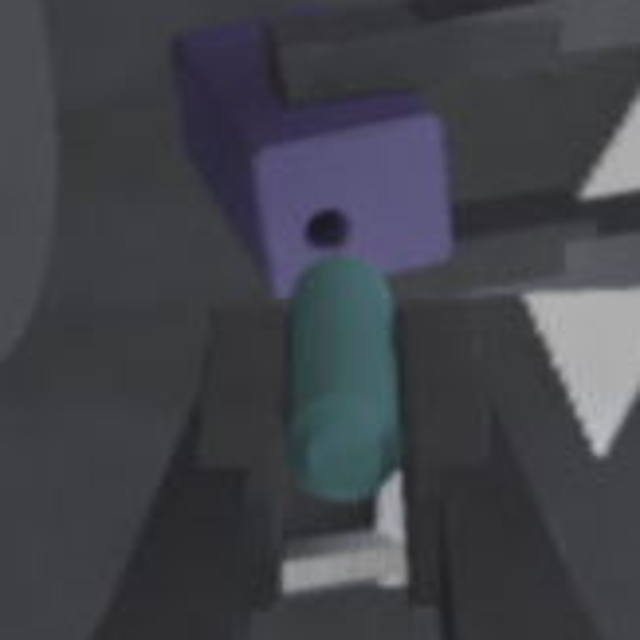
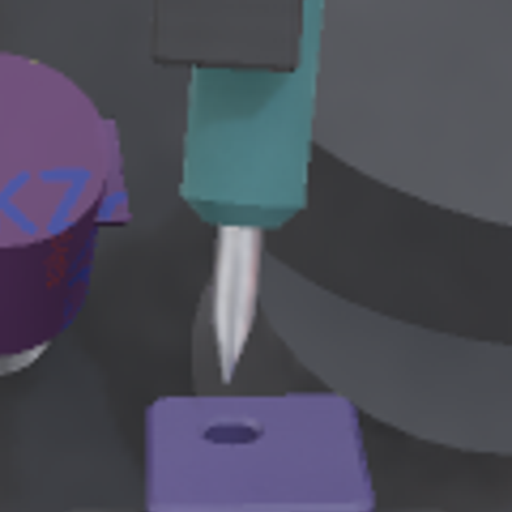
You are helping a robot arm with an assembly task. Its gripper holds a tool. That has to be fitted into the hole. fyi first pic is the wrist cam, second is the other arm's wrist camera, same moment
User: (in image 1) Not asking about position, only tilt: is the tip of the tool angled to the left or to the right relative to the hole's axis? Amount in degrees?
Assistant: Right, 16 degrees

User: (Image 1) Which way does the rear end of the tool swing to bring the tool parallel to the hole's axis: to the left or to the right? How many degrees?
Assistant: Right, 16 degrees

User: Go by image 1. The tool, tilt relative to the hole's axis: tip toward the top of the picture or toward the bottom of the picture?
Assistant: Down
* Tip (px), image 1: [339, 251]
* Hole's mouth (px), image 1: [327, 232]
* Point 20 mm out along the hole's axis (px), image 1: [382, 306]
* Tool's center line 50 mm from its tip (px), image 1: [343, 450]
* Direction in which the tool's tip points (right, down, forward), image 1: [-0.01, -0.36, 0.93]
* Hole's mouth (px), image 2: [230, 429]
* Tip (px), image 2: [226, 380]
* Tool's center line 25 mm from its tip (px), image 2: [253, 80]
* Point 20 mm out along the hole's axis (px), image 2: [230, 207]
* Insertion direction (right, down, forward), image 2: [0.00, 0.89, 0.47]
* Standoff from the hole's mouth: 0.0046 m
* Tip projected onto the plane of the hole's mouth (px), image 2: [226, 429]
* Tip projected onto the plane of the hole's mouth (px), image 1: [327, 235]

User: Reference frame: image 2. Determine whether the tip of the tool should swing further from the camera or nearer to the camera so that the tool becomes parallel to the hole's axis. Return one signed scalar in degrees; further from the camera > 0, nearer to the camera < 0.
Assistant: 16

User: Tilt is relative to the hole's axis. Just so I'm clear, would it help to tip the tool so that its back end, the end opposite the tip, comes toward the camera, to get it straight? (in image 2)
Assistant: Yes
